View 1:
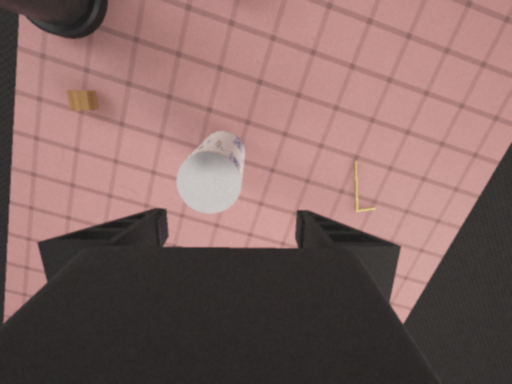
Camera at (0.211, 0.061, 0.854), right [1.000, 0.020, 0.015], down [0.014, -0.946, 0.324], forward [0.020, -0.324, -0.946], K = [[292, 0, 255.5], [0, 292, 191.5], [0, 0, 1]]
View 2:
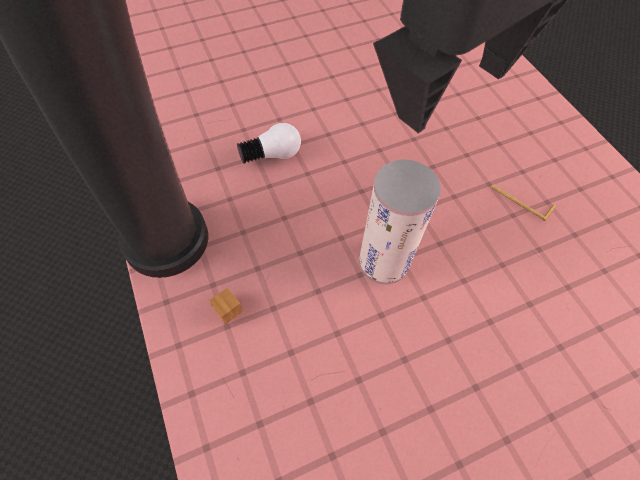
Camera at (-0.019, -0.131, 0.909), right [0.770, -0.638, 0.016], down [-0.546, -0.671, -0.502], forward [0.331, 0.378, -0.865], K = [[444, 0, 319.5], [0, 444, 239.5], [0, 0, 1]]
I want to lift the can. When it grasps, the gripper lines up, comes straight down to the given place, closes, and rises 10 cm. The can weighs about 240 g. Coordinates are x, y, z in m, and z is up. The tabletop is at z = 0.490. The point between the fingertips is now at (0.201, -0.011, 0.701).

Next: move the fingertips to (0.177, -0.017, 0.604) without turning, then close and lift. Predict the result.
It's held firmly, and lifts cleanly.

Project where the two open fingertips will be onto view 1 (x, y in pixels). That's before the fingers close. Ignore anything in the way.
(170, 182) and (252, 183)

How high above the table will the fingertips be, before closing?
0.114 m
